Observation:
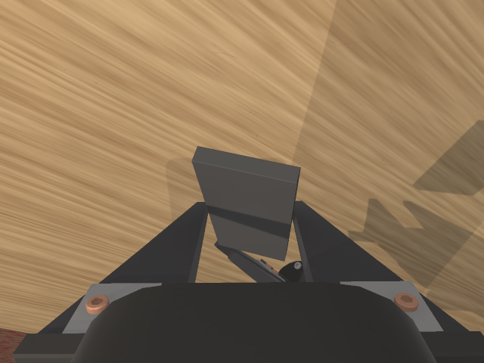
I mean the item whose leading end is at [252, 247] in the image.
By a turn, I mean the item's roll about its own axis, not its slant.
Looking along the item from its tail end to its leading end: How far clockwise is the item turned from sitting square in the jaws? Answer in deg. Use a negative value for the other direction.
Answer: 16
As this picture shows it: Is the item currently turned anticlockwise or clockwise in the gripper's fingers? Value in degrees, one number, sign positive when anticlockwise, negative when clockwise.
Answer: -16
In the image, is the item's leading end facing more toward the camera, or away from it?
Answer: Away
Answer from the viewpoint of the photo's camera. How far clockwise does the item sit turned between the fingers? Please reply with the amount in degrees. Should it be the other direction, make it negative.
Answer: 16
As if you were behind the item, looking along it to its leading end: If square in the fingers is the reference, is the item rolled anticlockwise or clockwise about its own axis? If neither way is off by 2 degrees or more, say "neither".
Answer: Clockwise
